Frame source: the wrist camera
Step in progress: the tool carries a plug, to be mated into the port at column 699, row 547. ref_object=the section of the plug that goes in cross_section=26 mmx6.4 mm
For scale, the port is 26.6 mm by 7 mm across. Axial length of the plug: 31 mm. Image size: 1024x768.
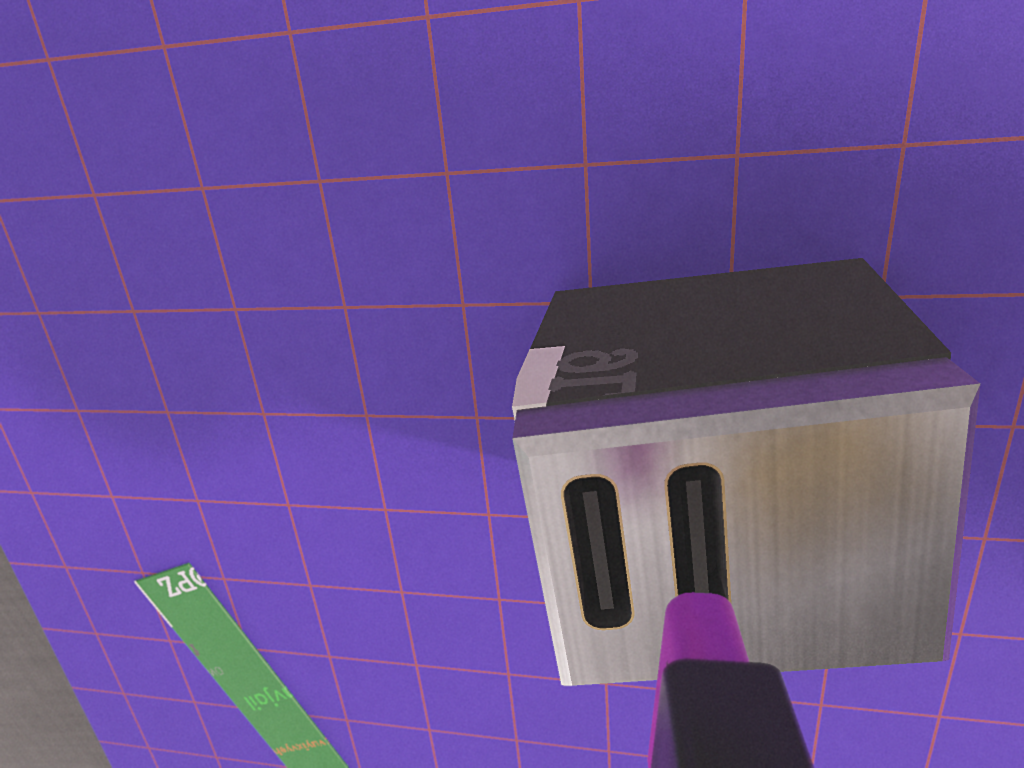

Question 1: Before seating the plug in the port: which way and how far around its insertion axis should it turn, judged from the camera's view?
counterclockwise 10°
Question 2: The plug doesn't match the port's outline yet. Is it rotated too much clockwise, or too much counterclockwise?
It's rotated too much clockwise.
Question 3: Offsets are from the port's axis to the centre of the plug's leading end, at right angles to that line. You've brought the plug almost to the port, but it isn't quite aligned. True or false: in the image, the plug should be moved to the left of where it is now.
False
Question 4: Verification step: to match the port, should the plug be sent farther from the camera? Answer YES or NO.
YES
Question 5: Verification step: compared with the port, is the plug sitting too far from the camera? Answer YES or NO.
NO
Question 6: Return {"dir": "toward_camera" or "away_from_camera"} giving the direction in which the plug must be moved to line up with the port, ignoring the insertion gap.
{"dir": "away_from_camera"}
